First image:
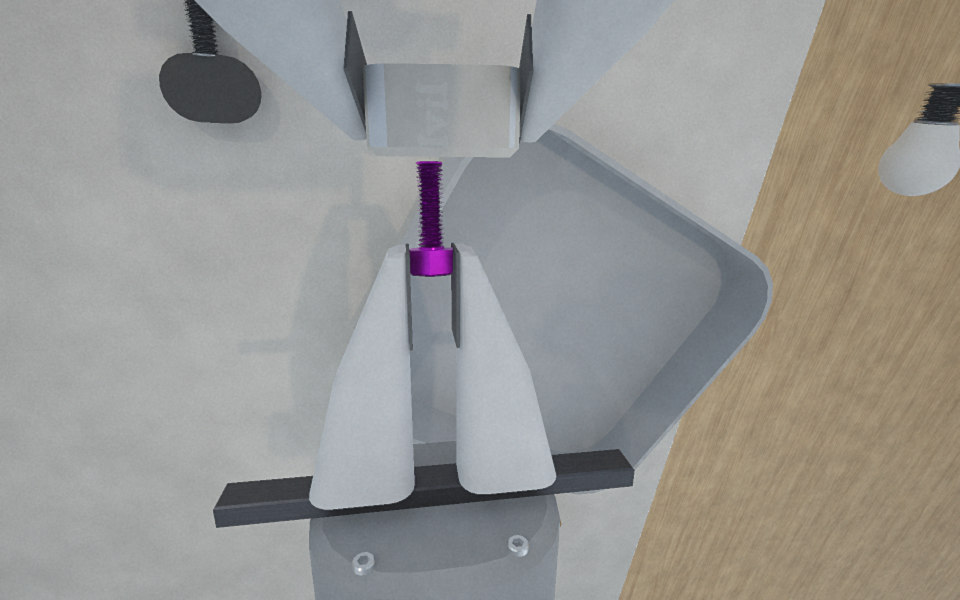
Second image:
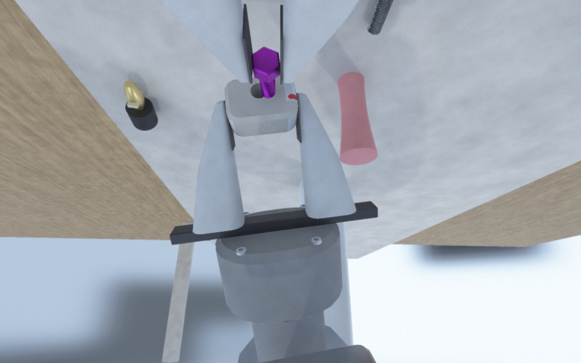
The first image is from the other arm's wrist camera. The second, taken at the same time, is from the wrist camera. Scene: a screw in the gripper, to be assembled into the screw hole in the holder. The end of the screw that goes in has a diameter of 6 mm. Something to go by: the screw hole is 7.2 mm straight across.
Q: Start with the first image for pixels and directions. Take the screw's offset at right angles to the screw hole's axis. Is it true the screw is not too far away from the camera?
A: Yes
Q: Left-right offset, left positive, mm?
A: 4 mm
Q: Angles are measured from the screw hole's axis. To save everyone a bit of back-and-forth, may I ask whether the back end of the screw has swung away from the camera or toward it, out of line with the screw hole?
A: Toward
